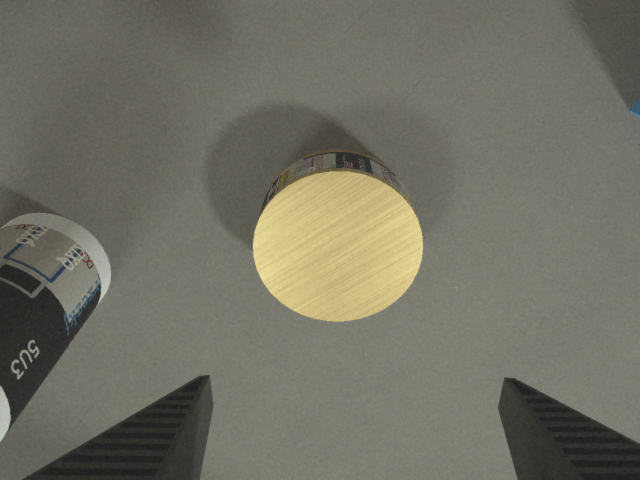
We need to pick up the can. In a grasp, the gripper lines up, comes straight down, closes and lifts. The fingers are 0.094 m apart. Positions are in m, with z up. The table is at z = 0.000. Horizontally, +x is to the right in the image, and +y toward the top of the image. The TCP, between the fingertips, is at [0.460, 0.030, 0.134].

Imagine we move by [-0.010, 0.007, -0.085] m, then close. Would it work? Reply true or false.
false

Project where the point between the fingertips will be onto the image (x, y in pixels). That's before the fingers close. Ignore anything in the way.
[326, 251]

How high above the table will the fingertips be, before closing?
0.050 m

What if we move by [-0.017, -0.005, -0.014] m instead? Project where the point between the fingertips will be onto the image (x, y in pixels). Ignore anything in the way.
[305, 372]

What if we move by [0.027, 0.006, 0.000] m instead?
[441, 379]
